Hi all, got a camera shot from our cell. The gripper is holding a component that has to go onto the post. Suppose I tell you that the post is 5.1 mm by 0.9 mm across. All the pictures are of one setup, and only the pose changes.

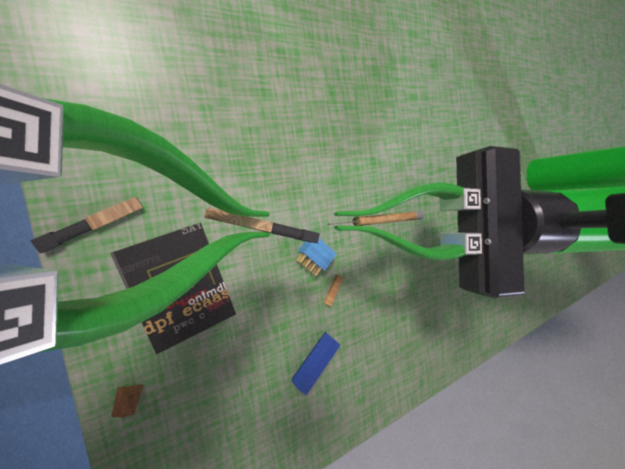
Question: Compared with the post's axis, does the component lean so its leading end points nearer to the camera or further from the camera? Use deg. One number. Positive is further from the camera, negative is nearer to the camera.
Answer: +7

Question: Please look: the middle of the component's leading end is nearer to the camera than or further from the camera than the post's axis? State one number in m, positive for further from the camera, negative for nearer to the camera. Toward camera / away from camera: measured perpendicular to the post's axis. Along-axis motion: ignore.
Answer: -0.0002

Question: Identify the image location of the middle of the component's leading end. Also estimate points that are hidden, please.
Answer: (314, 237)

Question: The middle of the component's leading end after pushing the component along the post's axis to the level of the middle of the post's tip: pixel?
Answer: (330, 235)

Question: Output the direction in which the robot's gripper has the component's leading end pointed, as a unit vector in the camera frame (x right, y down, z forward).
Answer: [0.84, 0.23, 0.49]

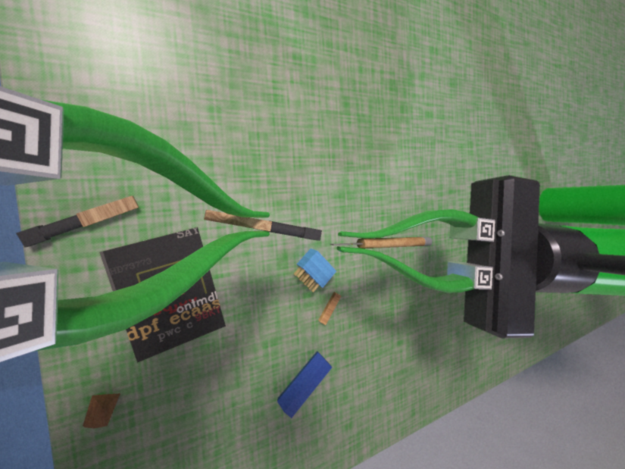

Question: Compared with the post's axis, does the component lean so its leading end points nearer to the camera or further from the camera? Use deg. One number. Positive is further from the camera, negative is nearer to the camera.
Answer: +1

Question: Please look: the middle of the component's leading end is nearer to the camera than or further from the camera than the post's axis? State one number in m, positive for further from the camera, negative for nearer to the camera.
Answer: +0.0055

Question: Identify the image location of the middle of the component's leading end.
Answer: (317, 235)

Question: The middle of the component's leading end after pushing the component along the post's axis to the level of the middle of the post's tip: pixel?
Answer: (327, 235)

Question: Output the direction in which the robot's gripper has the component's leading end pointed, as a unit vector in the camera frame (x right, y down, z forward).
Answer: [0.89, 0.19, 0.41]

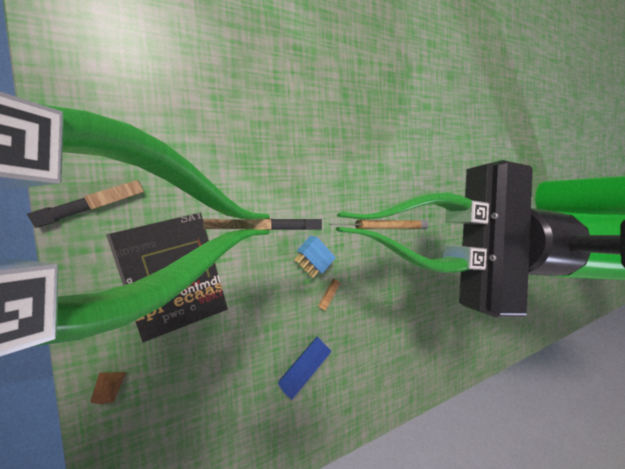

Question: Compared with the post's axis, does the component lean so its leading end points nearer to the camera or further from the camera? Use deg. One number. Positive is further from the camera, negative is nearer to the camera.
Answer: 0

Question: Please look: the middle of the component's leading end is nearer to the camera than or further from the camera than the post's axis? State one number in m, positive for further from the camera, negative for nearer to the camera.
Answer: 0.0000

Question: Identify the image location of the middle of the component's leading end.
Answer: (318, 224)

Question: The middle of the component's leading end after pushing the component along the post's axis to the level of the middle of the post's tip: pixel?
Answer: (331, 224)

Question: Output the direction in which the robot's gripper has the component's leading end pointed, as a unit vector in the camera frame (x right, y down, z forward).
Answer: [0.91, 0.02, 0.42]

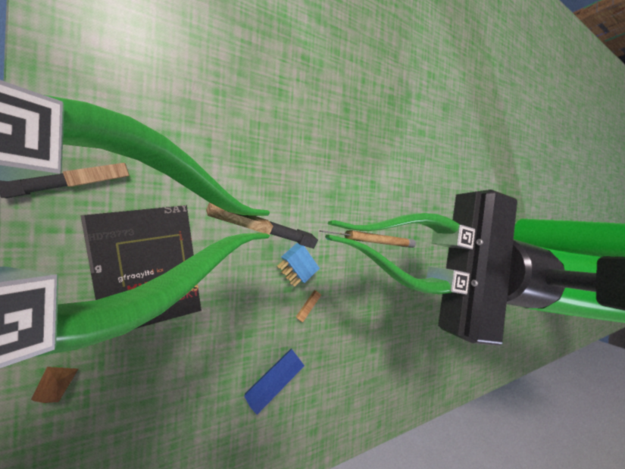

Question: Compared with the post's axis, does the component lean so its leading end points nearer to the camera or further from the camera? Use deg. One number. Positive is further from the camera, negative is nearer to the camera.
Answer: +4

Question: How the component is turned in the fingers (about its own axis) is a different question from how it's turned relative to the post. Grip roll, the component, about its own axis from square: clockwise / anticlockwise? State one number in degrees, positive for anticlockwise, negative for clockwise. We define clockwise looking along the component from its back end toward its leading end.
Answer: -23

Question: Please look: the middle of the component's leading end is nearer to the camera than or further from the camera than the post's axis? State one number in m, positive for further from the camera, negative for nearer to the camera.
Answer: +0.0054

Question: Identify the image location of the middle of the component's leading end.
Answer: (312, 241)

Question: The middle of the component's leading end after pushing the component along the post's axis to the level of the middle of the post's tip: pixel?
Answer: (316, 241)

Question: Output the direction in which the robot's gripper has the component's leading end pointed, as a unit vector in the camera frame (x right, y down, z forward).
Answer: [0.80, 0.30, 0.52]
